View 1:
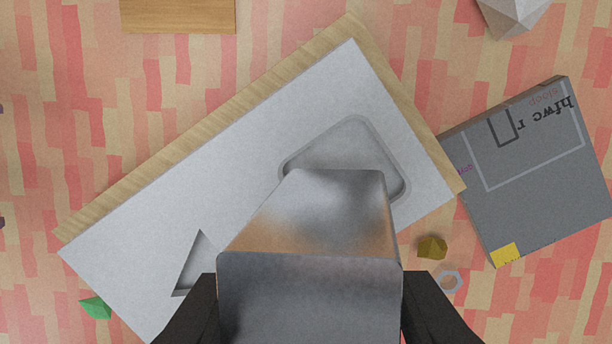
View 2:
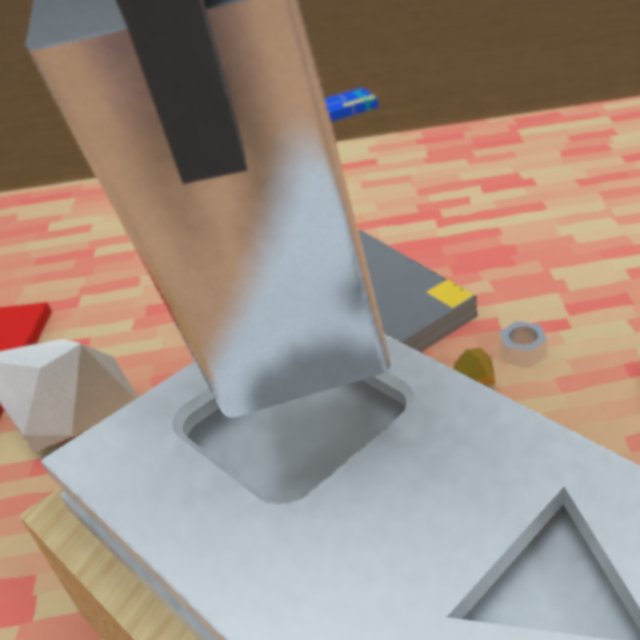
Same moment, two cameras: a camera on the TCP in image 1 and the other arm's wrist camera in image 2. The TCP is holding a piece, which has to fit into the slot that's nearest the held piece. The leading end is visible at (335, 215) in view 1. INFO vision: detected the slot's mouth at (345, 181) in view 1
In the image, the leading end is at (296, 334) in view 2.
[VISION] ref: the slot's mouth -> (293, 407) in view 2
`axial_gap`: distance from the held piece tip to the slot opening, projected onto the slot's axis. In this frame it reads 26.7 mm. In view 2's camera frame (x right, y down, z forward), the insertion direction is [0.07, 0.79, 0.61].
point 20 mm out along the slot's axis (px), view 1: (349, 197)

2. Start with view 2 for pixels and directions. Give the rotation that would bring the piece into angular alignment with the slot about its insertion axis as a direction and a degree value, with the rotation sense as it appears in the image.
anticlockwise 34 deg

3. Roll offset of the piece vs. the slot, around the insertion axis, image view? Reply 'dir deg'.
cw 34
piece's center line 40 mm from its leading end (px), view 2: (243, 191)
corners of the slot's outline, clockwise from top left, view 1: (276, 170), (359, 113), (412, 192), (332, 243)

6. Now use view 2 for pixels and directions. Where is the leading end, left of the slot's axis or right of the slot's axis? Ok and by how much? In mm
right, 4.6 mm

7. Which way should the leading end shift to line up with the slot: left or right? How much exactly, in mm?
left, 4.6 mm
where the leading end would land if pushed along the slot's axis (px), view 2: (316, 420)

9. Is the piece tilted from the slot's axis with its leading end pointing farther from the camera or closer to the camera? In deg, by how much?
farther, 8 deg

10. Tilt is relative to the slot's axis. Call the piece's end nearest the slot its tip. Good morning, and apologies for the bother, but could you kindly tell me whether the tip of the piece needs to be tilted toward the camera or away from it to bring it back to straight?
Toward
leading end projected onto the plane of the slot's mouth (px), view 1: (331, 192)
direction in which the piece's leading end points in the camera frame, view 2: [0.12, 0.68, 0.73]
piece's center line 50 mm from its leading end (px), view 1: (322, 271)

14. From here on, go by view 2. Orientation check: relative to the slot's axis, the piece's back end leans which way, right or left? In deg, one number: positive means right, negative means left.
-5

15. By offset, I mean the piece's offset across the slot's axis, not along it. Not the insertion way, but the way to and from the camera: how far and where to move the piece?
6.3 mm farther from the camera

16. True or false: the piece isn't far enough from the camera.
True
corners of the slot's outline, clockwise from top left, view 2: (170, 420), (301, 331), (416, 395), (283, 506)
